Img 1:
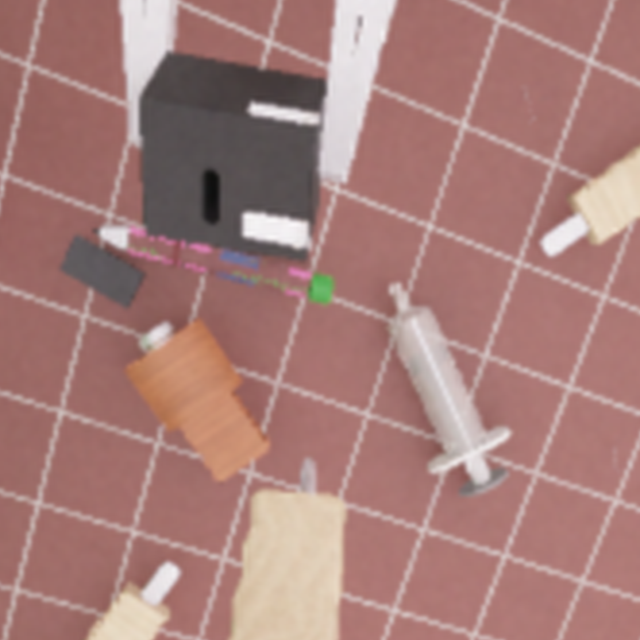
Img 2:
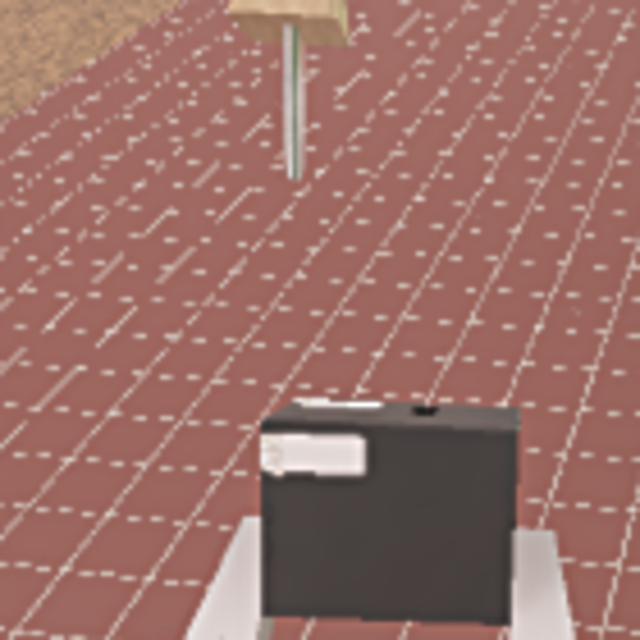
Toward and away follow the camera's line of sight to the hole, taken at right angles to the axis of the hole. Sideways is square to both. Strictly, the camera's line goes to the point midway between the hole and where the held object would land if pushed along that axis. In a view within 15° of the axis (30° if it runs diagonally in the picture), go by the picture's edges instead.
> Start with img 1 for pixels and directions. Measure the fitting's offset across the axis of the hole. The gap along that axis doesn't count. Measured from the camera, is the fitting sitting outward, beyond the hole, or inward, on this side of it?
Outward

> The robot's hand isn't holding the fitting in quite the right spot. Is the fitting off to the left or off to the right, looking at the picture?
It's off to the right.
